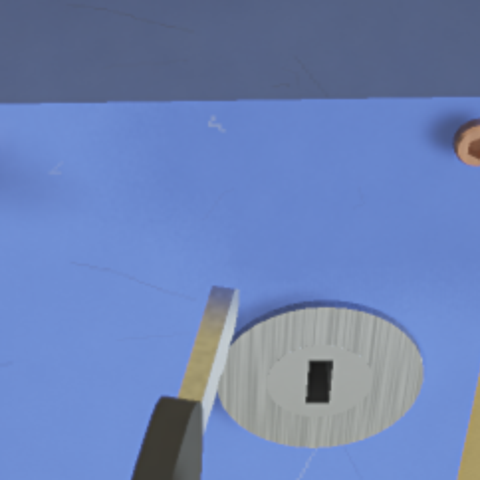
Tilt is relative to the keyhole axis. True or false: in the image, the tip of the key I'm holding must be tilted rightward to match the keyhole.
False
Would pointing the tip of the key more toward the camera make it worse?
No
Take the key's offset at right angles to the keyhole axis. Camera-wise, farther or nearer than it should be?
Nearer
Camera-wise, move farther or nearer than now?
Farther
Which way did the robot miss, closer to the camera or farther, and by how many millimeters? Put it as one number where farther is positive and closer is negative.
-25.1 mm
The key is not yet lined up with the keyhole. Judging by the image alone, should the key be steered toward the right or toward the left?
Toward the right
